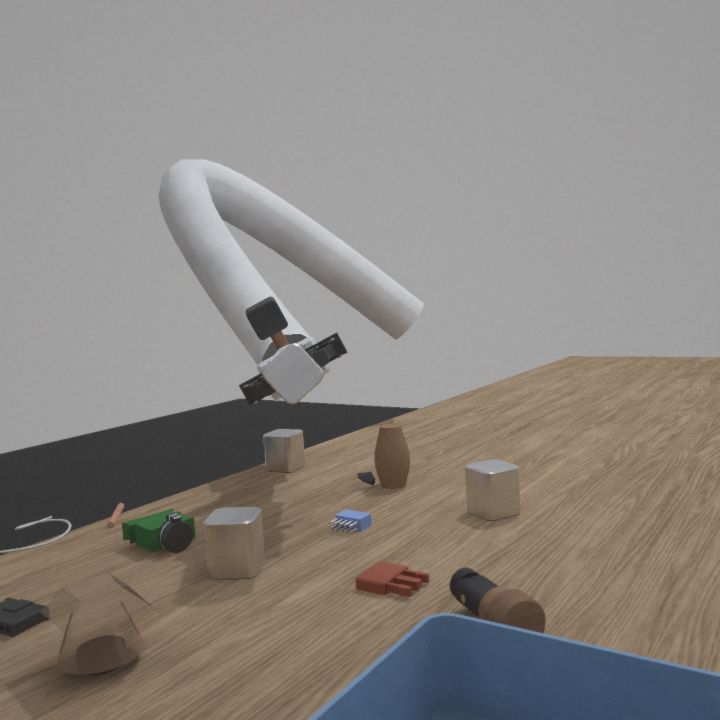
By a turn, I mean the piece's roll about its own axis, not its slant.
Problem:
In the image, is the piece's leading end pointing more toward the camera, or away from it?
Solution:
toward
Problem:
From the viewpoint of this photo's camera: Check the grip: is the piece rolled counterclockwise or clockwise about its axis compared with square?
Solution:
counterclockwise
